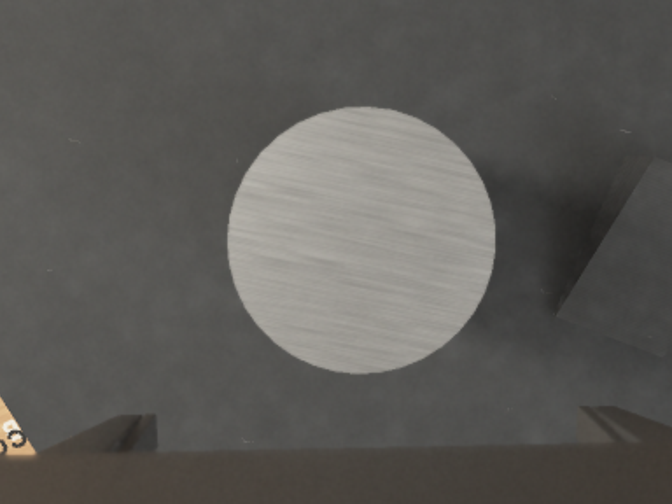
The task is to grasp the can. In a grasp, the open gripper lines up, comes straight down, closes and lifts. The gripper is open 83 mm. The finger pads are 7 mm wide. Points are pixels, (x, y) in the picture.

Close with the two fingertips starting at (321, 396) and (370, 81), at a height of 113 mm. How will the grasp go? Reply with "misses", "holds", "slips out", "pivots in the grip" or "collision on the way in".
holds
